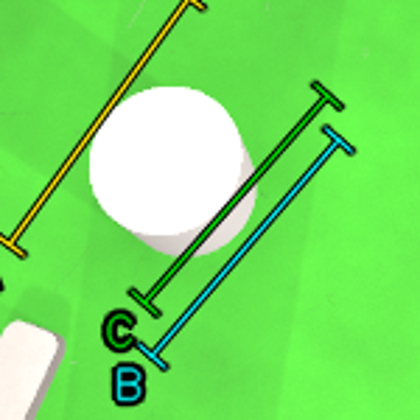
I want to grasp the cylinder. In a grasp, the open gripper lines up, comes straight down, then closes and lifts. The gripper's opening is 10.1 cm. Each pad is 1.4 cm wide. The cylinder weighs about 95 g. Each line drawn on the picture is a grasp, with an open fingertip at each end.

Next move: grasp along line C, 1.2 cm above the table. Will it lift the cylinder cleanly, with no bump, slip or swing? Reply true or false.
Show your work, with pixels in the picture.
Open fingertips: (144, 302) and (327, 95)
Way in: clear.
The fingers overlap it by 3.9 cm from their tips.
Width at the pads: 4.3 cm
Once gripped, the pads press on it about 20° from head-on.
Weight: about 95 g
Center of mass: (178, 175), 2.0 cm horizontally from the middle of where it's gripped
The pads can hold that.
Answer: true
